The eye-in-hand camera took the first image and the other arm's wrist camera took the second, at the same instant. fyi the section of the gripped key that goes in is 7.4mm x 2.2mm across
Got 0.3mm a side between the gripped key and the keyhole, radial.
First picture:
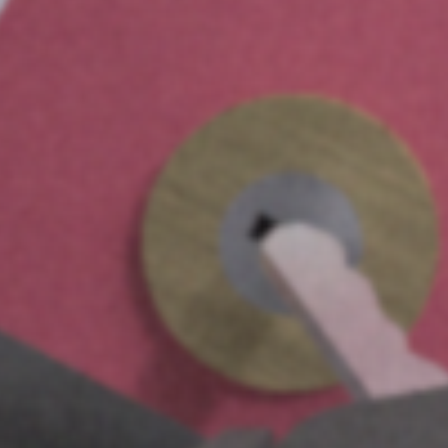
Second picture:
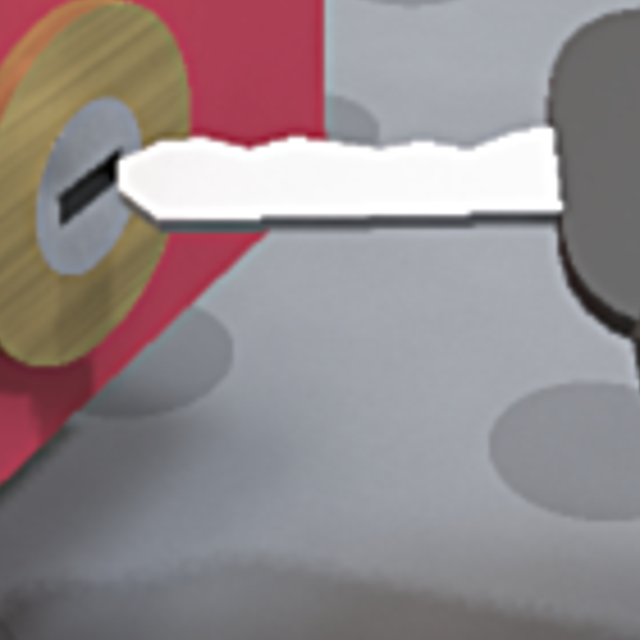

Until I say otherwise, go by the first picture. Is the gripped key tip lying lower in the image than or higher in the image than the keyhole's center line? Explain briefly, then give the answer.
Leading end at (290, 236), keyhole at (290, 243)
Gap along the axis ≈ 3.0 mm
Pushed straight in, it lands at (295, 230)
Its miss has a component of 13.7 px toward the top of the picture
Scale that way ≈ 10.69 px/mm
Offset = 13.7 / 10.69 = 1.3 mm
Answer: higher
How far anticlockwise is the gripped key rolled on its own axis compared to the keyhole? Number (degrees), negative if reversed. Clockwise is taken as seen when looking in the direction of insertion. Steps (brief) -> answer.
Across its leading end, its midline runs from (278, 238) to (302, 235)
Matched to the keyhole, that would run from (280, 233) to (300, 240)
So it's rolled about 27° anticlockwise
Answer: 27
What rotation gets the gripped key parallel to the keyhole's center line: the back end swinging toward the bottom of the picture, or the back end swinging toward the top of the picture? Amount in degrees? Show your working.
Leading end at (290, 236)
30 mm back along its center line: (417, 399)
If it were straight, that would be at (230, 325)
The difference has a component of 89.8 px toward the bottom of the picture
At about 13.62 px/mm, that's 89.8 / 13.62 = 6.6 mm
Its back end leans asin(6.6 / 30) = 13° that way, so its leading end points toward the top of the picture
Answer: 13° up
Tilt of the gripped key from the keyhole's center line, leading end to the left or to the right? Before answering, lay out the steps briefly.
Leading end at (290, 236)
30 mm back along its center line: (417, 399)
If it were straight, that would be at (230, 325)
The difference has a component of 180.7 px to the right
At about 13.7 px/mm, that's 180.7 / 13.7 = 13.2 mm
Its back end leans asin(13.2 / 30) = 26° that way, so its leading end points to the left
Answer: left
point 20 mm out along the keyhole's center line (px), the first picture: (254, 297)
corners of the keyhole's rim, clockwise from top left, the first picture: (259, 210), (335, 250), (321, 276), (245, 236)
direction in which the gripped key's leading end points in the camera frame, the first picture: [-0.44, -0.24, 0.87]
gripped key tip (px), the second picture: (120, 182)
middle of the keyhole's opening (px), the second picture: (90, 186)
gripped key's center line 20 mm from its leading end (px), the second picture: (398, 176)
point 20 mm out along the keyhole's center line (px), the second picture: (329, 257)
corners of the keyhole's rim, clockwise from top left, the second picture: (57, 195), (119, 146), (121, 178), (60, 228)
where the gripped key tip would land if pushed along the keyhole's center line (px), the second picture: (87, 172)
